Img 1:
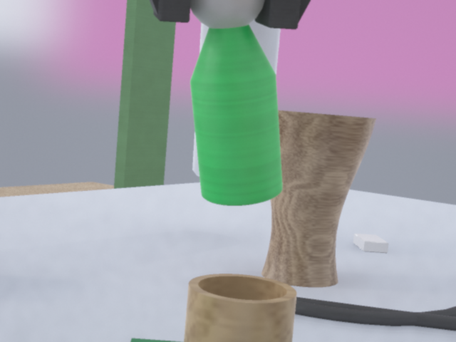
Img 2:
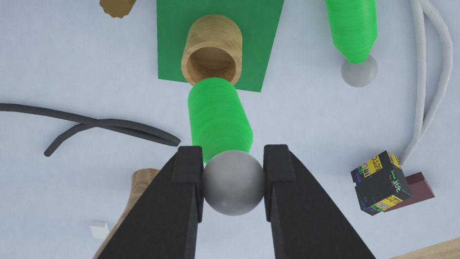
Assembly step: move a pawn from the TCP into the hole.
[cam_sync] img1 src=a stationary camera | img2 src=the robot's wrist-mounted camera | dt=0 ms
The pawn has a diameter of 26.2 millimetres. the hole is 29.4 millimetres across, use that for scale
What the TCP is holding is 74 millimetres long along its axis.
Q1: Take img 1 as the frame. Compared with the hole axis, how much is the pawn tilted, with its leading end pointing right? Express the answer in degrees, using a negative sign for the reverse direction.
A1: 9
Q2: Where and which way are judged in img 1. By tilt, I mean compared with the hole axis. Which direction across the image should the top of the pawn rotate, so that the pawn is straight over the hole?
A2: Right
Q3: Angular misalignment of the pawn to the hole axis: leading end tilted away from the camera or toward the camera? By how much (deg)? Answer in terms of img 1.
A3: away, 13 degrees
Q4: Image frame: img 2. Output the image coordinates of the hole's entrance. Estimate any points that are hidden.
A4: [211, 68]
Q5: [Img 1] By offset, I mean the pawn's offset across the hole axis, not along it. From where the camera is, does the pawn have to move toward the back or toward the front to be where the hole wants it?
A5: back
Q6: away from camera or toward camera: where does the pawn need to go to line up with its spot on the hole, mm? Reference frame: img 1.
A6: away from camera, 3 mm
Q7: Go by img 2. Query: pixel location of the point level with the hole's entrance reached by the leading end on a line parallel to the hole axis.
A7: [217, 65]
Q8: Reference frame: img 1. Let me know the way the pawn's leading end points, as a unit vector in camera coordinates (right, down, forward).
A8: [0.08, 0.95, 0.31]
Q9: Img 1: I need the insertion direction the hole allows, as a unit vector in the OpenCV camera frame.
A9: [-0.08, 0.99, 0.09]
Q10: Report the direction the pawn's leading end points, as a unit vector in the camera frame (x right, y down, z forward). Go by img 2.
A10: [-0.16, -0.54, 0.82]
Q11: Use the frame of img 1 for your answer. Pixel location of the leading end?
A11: [241, 191]
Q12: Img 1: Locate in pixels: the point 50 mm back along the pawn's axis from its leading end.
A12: [229, 34]
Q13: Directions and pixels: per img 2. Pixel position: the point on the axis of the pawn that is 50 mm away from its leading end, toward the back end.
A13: [228, 160]
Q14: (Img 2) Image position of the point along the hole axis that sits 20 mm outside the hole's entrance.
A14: [208, 89]
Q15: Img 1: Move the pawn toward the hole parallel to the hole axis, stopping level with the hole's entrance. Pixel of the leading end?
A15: [233, 288]
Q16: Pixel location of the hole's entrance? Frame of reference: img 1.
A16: [242, 287]
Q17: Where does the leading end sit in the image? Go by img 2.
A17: [213, 100]
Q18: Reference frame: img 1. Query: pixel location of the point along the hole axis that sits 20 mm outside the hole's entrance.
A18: [247, 227]
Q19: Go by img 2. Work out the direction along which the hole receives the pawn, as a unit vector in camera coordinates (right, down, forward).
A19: [0.04, -0.70, 0.71]
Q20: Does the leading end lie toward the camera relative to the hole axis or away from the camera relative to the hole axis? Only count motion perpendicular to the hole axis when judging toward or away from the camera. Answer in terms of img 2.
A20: toward
